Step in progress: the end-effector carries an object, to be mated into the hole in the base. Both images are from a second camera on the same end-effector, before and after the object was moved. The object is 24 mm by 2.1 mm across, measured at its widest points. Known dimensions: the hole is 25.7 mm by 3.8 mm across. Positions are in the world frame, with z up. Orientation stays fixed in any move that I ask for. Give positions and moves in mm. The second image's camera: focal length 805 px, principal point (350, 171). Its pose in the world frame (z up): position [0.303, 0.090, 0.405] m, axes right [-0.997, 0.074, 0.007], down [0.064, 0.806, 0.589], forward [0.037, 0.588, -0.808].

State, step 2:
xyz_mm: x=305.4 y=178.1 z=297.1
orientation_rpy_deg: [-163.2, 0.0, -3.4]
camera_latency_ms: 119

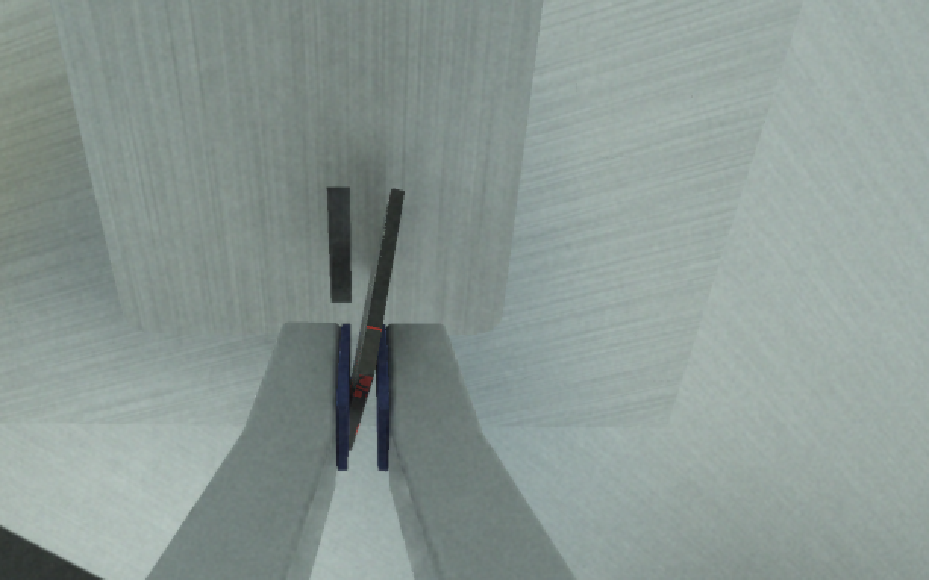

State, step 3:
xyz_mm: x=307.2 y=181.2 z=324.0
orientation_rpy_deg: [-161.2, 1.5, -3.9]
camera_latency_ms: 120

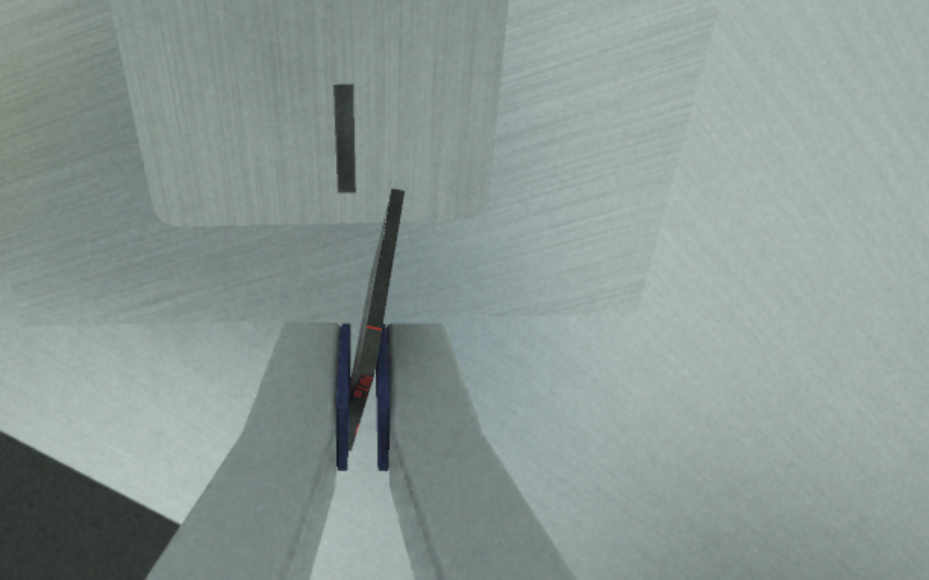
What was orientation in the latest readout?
[-161.2, 1.5, -3.9]

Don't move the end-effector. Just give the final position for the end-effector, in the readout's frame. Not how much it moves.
x=307.2 y=181.2 z=324.0

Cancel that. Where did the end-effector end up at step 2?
x=305.4 y=178.1 z=297.1
